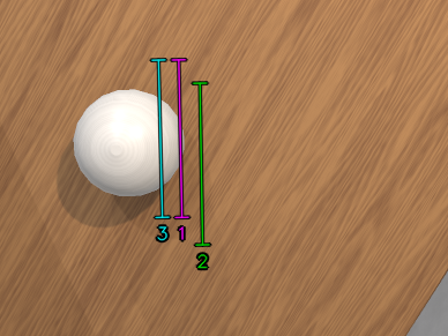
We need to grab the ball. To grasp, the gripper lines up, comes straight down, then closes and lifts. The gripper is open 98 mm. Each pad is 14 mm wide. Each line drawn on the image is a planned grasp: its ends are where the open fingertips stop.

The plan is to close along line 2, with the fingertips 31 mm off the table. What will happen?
The fingers miss it, and close on air.
